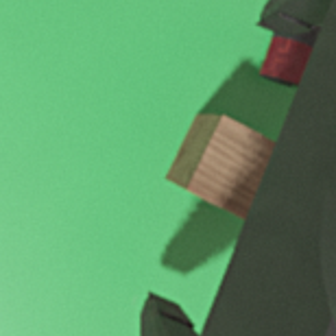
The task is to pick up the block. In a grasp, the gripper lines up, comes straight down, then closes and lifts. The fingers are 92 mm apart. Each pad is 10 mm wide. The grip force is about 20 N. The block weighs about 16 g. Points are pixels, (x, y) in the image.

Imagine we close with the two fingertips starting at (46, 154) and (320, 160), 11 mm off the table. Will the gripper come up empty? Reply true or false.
false
